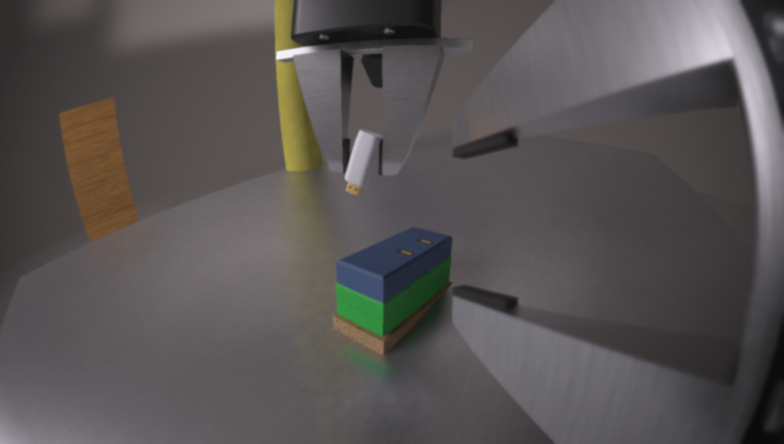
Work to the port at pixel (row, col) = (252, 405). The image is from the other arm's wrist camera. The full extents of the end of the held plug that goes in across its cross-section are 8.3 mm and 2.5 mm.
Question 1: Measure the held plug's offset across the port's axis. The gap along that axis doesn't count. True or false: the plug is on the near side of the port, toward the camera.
False
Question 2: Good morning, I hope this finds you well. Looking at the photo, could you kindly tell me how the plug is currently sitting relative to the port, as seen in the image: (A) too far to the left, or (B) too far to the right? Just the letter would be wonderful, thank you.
A
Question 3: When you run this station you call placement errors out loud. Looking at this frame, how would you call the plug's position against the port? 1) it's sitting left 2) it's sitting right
1
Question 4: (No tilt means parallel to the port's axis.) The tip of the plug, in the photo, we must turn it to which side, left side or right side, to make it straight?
right
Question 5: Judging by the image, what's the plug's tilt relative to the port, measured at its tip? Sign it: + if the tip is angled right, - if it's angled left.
-16°
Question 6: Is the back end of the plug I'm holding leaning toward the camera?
Yes.
